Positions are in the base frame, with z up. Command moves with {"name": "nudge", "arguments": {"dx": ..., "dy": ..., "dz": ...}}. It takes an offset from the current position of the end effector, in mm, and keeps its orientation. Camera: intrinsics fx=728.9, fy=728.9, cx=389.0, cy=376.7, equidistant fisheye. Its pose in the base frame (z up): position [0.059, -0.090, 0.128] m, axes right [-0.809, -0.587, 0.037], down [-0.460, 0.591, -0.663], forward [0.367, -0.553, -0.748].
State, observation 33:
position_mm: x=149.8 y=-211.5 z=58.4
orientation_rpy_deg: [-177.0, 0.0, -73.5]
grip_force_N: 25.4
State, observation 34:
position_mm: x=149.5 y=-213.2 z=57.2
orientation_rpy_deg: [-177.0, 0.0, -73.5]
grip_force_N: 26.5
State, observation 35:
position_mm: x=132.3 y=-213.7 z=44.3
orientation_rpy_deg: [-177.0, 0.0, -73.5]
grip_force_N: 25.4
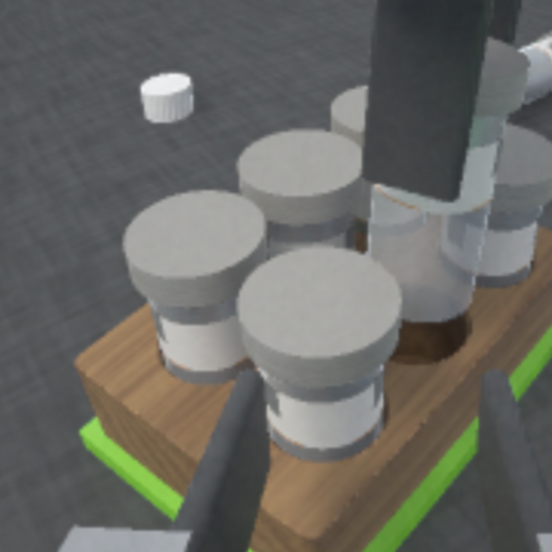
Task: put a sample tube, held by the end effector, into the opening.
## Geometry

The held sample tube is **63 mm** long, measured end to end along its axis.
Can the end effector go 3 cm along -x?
{"name": "nudge", "arguments": {"dx": -30.0, "dy": 0.0, "dz": 0.0}}
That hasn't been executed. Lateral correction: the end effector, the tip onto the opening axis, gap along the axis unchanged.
{"name": "nudge", "arguments": {"dx": 0.2, "dy": 0.1, "dz": 0.0}}
